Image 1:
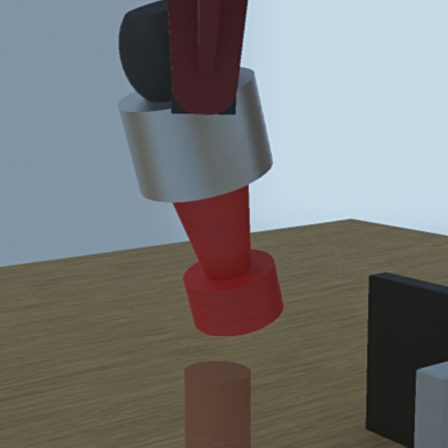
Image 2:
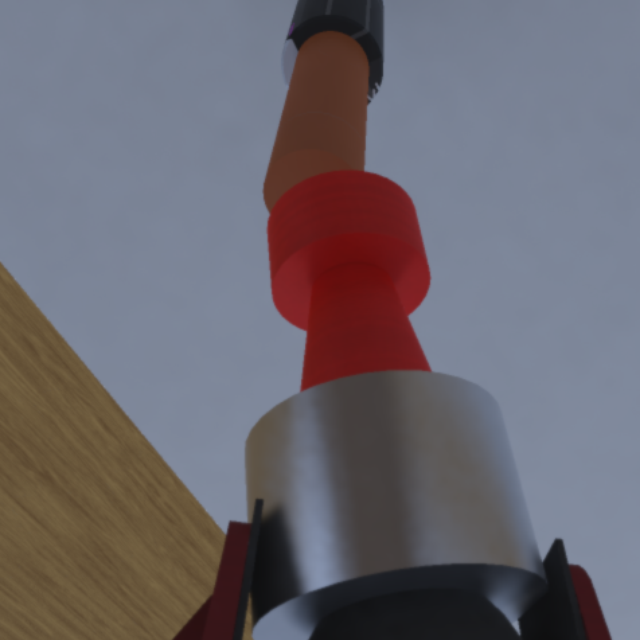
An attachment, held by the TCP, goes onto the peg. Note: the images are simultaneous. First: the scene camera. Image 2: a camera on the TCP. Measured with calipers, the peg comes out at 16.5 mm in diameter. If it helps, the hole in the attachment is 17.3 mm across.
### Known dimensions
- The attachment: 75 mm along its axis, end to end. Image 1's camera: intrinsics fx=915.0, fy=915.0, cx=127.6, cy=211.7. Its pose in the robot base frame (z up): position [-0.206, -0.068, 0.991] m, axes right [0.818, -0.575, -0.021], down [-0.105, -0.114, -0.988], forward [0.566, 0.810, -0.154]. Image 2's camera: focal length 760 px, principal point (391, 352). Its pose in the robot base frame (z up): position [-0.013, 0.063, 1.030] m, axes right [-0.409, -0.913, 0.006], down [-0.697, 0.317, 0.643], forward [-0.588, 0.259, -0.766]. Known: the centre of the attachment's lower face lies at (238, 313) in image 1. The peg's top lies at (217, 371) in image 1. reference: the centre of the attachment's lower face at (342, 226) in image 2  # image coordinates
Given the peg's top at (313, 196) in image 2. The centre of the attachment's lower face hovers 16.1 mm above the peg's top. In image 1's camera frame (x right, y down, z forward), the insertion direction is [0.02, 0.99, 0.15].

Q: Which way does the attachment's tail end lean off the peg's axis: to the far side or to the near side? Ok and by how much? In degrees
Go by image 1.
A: Near side, 12°

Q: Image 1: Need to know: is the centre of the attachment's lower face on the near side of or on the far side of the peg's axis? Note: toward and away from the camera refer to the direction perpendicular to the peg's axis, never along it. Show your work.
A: Image 1: leading end at (238, 313), peg at (217, 371)
Image 2: leading end at (342, 226), peg at (313, 196)
Let g be the gap along the axis, d the offset away from image 1's camera, and s the offset to the right in image 1
s ≈ 5.2 mm
In image 1 it looks 13.8 mm out along the axis: 0.95 g + 0.32 d = 13.8
In image 2 it looks 4.8 mm across the axis (right is positive): -1.0 d + 0.1 s = 4.8
Solving: g = 16.0 mm, d = -4.3 mm
Final answer: Near side

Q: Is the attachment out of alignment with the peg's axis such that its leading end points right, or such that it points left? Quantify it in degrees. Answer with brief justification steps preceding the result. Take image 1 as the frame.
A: Leading end at (238, 313)
50 mm back along its center line: (192, 117)
If it were straight, that would be at (238, 104)
The difference has a component of 45.2 px left
At about 4.42 px/mm, that's 45.2 / 4.42 = 10.2 mm
Its tail end leans asin(10.2 / 50) = 12° that way, so its leading end points right
Final answer: Right, 12°
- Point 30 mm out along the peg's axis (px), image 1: (216, 253)
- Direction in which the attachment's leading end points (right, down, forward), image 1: [0.25, 0.91, 0.33]
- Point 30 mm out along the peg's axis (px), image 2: (297, 303)
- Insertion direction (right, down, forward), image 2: [-0.01, -0.64, 0.77]
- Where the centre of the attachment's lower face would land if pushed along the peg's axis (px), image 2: (346, 175)
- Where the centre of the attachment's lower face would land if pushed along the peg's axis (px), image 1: (238, 377)
